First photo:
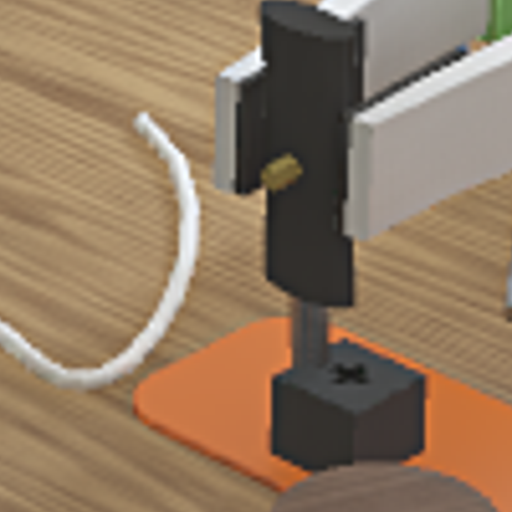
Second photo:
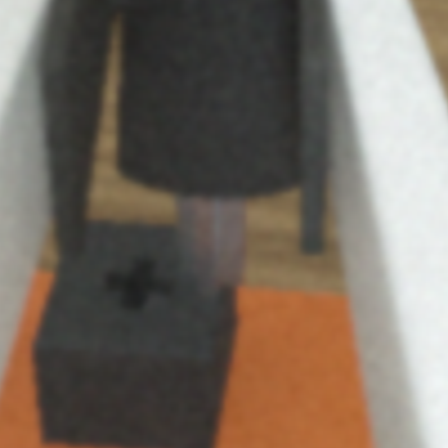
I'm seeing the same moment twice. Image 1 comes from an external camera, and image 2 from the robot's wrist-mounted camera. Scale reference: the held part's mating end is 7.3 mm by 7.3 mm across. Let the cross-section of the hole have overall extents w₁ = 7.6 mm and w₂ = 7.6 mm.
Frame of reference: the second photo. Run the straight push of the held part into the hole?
Not yet. Tilt the held part's back end 2.9° toward the camera, pivoting on its leading end. Move the held part 0.82 cm left. Then slide it straight in.
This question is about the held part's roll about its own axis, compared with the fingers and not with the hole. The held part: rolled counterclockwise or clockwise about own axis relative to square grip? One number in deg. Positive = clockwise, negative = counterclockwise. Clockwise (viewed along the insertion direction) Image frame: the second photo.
7.3
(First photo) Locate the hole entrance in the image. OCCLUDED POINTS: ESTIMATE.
(349, 374)
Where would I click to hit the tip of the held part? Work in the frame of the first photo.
(310, 359)
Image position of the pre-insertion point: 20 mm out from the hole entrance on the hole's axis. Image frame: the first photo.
(353, 273)
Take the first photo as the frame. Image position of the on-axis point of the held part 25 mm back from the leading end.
(308, 236)
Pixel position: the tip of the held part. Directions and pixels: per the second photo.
(212, 277)
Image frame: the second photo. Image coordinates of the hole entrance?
(138, 282)
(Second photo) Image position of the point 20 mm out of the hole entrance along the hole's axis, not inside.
(130, 144)
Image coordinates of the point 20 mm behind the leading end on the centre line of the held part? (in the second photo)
(209, 132)
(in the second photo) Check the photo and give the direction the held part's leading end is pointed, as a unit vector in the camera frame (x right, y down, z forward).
[-0.03, 0.89, 0.46]
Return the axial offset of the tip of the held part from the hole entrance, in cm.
0.03
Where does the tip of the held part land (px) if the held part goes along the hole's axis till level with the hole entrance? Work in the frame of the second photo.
(212, 279)
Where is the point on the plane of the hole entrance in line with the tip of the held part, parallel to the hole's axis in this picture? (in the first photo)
(309, 360)
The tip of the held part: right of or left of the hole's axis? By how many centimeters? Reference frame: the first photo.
0.70 cm left
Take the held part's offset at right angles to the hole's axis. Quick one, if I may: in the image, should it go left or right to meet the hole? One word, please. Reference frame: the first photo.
right
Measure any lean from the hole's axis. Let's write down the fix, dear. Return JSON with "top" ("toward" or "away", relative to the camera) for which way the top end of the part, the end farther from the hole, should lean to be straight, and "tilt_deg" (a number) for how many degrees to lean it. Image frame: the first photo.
{"top": "away", "tilt_deg": 2.3}
